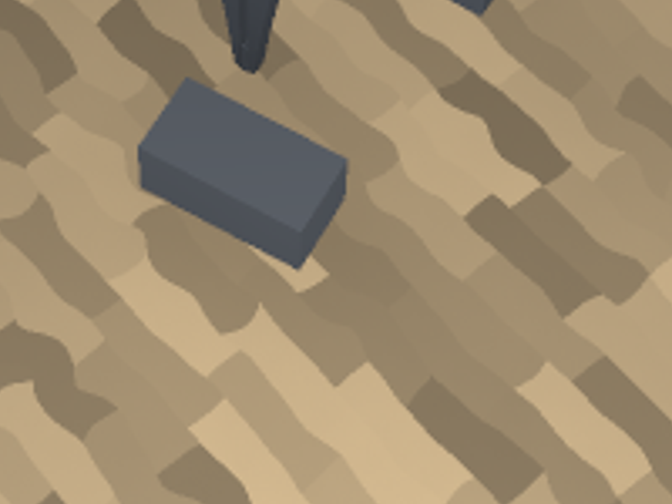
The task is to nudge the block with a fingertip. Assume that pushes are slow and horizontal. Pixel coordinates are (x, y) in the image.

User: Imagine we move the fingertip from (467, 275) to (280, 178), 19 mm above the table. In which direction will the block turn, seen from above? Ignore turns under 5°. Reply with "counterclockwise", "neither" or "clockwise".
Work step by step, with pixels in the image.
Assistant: In the image, it goes mostly left.
The center of mass is at (242, 173). Projected to the push's height, it's at (242, 161).
The push's line passes through the center of mass.
Pushing left, through the center of mass, slides it with almost no turn.
Answer: neither
